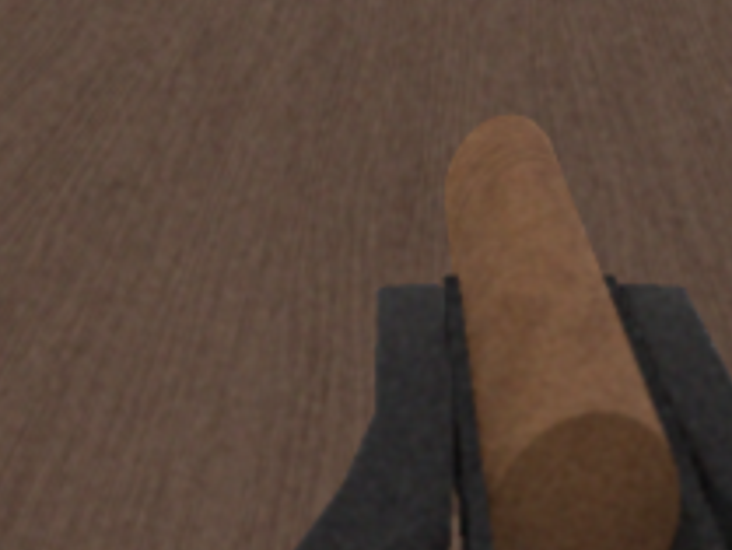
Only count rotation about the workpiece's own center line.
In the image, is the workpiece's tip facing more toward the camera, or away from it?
Away

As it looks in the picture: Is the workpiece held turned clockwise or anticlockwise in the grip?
Clockwise

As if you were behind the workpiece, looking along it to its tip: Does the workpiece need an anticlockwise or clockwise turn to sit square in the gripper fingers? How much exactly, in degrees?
Anticlockwise, 15 degrees

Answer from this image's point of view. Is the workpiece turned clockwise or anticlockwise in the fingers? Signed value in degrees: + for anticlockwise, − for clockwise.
-15

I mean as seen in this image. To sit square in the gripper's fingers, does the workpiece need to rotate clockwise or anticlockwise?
Anticlockwise
